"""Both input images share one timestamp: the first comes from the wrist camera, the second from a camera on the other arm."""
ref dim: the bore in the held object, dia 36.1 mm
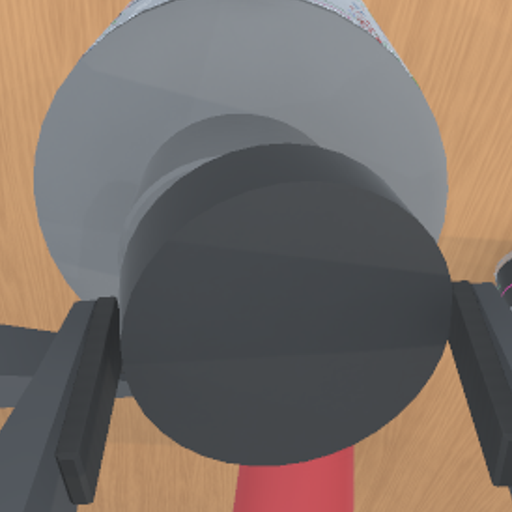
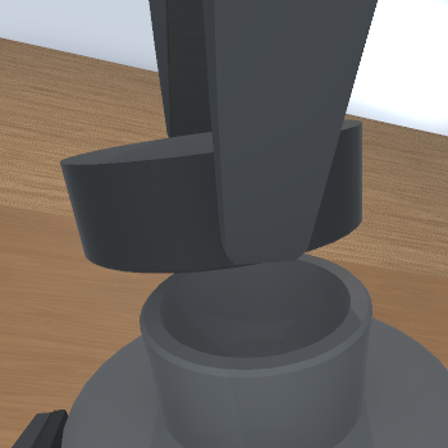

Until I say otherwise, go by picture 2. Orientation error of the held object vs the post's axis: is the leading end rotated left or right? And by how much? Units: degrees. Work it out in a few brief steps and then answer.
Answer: Leading end at [222, 229]
10 mm back along its center line: [213, 157]
If it were straight, that would be at [215, 159]
The difference has a component of 2.2 px left
At about 7.27 px/mm, that's 2.2 / 7.27 = 0.3 mm
Its back end leans asin(0.3 / 10) = 2° that way, so its leading end points right
Final answer: 2° right

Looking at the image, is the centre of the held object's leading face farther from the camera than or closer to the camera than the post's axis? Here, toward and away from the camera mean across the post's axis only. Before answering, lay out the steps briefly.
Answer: Picture 2: leading end at [222, 229], post at [254, 299]
Picture 1: leading end at [273, 286], post at [238, 269]
Let g be the gap along the axis, d the offset away from picture 2's camera, and s the offset to the right in picture 2
s ≈ -3.7 mm
In picture 2 it looks 10.7 mm out along the axis: 0.86 g + 0.51 d + 0.01 s = 10.7
In picture 1 it looks 4.8 mm across the axis (right is positive): 1.0 d - 0.07 s = 4.8
Solving: g = 9.8 mm, d = 4.5 mm
Final answer: farther

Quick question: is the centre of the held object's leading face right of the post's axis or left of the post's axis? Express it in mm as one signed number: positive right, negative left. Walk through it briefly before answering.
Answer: Leading end at [222, 229], post at [254, 299]
Gap along the axis ≈ 9.7 mm
Pushed straight on, it lands at [229, 287]
Its miss has a component of 23.7 px left
Scale that way ≈ 6.36 px/mm
Offset = 23.7 / 6.36 = 3.7 mm
Final answer: -3.7

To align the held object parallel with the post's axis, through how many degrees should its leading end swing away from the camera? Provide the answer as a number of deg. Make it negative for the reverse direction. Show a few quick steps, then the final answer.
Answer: If it were straight, the held object would be seen about 67° from end-on
It's seen about 78° from end-on
Its back end leans 78 - 67 = 11° farther from the camera, so its leading end points closer to the camera
Final answer: 11
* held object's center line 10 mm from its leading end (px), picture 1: [289, 327]
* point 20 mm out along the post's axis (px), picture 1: [233, 350]
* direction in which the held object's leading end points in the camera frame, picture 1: [-0.20, -0.46, 0.87]
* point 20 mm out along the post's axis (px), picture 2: [244, 165]
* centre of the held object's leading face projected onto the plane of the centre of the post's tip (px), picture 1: [272, 251]

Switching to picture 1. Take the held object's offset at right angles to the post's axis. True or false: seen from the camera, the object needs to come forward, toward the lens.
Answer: False

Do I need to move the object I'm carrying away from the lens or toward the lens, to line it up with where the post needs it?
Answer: I need to move it away from the lens.
